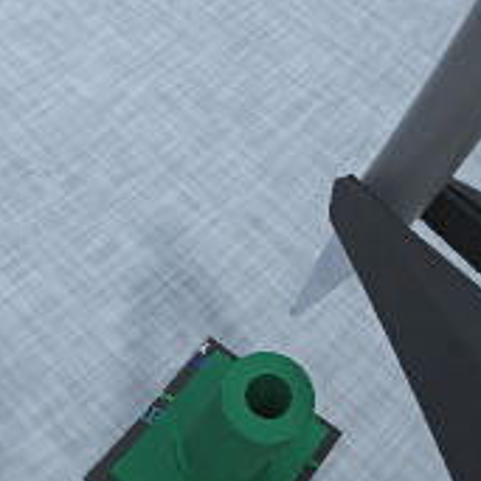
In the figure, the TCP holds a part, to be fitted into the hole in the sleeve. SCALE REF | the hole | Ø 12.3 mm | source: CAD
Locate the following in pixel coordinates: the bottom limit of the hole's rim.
(273, 418)

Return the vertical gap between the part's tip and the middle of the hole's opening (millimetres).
29.6

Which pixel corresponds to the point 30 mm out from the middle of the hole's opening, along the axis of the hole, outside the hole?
(310, 345)

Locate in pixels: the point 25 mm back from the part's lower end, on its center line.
(338, 261)

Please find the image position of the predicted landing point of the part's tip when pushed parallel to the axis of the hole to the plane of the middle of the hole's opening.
(255, 365)

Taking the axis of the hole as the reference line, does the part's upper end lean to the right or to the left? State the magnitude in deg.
2° right

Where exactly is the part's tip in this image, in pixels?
(294, 312)

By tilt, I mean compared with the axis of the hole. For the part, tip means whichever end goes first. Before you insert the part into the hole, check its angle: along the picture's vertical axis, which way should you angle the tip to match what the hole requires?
Down

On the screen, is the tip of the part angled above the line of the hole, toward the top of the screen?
Yes

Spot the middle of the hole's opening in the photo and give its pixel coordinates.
(268, 396)

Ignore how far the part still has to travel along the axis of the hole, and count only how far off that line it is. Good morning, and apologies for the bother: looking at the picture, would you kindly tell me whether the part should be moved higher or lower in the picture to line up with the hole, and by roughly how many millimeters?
Lower, by 8.6 mm

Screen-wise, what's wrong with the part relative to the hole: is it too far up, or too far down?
It's too far up on the screen.
